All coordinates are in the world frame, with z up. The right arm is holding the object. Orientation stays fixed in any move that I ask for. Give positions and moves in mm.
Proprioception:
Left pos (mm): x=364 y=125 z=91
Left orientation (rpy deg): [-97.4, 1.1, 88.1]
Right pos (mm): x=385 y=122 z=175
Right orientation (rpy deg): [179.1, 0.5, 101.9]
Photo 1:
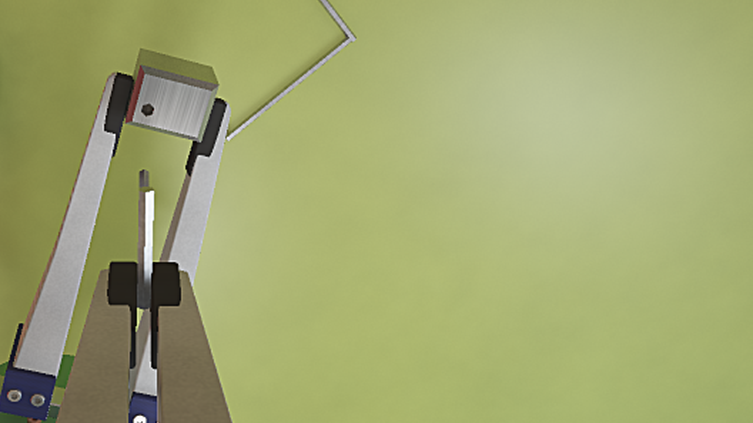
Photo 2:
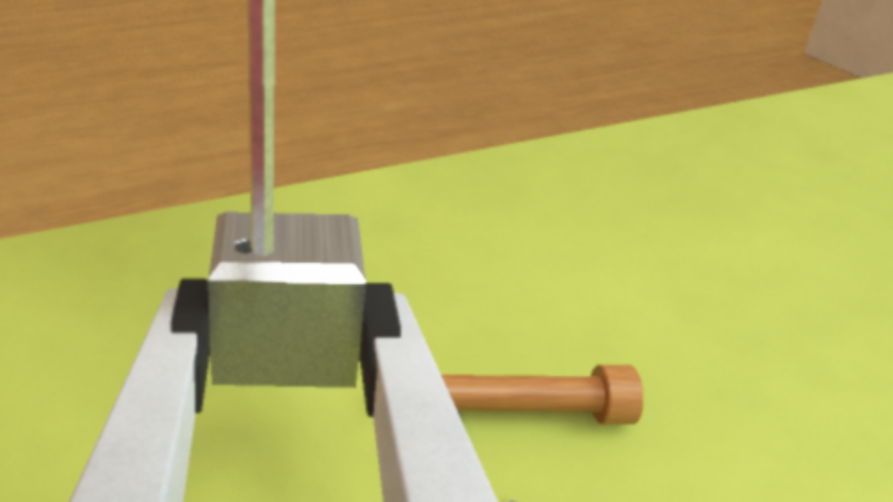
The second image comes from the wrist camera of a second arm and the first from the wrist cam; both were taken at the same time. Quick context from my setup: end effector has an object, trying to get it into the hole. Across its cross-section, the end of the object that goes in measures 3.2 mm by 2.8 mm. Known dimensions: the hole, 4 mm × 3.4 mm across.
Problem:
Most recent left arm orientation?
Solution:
[-97.4, 1.1, 88.1]
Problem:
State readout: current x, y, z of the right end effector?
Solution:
x=385 y=122 z=175
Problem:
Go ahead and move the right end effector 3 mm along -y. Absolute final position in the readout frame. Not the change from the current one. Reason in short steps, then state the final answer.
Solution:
Now at x=385 y=122 z=175
Move by x=0 y=-3 z=0
x: 385 + 0 = 385
y: 122 - 3 = 119
z: 175 + 0 = 175
Answer: x=385 y=119 z=175
